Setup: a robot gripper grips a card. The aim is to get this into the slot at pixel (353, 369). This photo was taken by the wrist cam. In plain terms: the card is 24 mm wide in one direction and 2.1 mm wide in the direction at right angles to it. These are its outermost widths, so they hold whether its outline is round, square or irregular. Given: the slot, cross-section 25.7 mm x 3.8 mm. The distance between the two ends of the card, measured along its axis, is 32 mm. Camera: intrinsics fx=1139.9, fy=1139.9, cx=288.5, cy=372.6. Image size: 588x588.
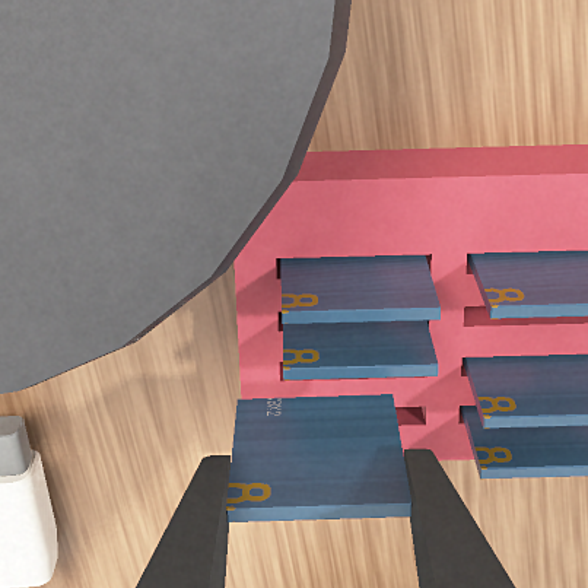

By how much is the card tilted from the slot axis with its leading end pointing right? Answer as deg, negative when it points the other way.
0

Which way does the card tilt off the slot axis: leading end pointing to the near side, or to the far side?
far side

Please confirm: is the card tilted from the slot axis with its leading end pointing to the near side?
no

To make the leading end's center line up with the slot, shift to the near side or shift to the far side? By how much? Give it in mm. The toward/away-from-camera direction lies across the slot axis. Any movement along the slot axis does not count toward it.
far side, 6.3 mm

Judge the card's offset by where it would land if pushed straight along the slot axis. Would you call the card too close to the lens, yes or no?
Yes

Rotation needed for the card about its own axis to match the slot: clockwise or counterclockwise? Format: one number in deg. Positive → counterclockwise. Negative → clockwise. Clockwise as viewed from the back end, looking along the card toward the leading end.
-1

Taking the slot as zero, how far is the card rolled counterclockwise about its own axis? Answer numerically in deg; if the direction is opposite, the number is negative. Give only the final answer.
1
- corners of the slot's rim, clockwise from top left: (279, 361), (428, 358), (427, 377), (279, 381)
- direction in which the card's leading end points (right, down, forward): [0.01, -0.43, 0.90]
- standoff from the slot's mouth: 21.3 mm
